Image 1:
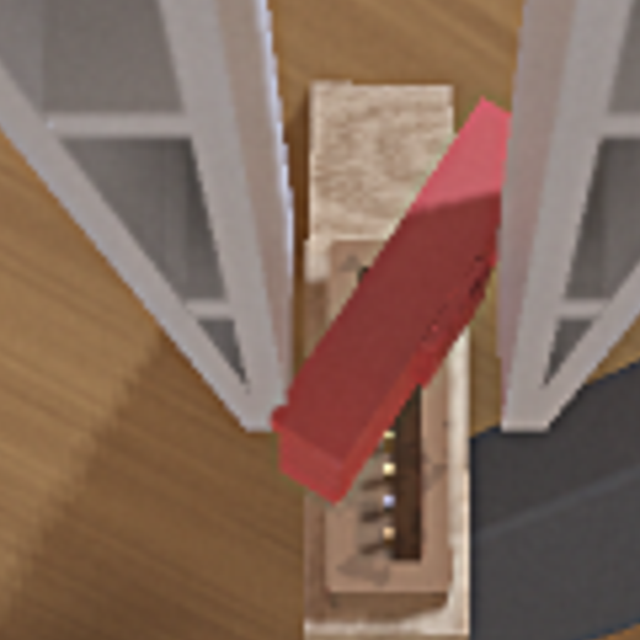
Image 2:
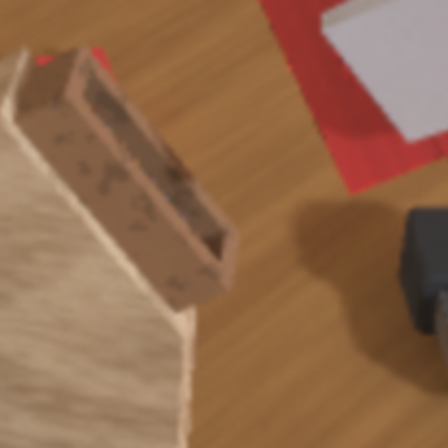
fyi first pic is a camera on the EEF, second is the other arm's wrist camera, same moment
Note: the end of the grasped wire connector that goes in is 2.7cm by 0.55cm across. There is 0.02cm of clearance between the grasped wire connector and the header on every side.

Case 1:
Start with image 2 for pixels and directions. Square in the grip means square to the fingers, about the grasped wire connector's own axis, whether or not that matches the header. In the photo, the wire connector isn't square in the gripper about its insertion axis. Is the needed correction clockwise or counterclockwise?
Counterclockwise

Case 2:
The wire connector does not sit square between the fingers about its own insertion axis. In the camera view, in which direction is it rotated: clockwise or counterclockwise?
Clockwise

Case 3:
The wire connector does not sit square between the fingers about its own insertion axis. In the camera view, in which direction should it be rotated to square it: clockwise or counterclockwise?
Counterclockwise

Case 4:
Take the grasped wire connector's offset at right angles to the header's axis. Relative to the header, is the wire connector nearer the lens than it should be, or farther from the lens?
Nearer

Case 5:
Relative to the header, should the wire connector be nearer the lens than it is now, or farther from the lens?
Farther

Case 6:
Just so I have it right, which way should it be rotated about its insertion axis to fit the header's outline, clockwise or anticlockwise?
Anticlockwise

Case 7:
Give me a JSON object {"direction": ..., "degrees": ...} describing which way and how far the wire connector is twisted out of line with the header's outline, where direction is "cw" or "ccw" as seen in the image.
{"direction": "cw", "degrees": 32}

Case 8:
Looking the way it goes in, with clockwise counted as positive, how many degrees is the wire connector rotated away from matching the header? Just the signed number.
+32

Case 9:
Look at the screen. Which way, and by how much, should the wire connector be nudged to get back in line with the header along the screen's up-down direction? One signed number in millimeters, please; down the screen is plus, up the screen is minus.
+1.7 mm
